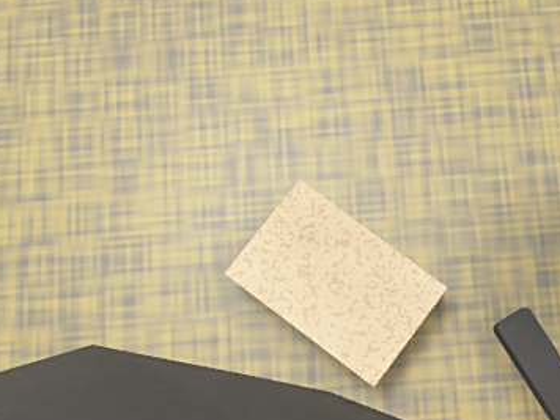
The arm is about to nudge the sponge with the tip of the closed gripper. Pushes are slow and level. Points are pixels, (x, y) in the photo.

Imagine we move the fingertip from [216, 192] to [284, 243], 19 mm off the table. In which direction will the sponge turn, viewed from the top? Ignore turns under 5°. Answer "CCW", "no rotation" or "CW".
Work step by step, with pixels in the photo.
In the photo, it goes mostly right.
The center of mass is at [337, 284].
The push's line passes through the center of mass.
Pushing right, through the center of mass, slides it with almost no turn.
Answer: no rotation
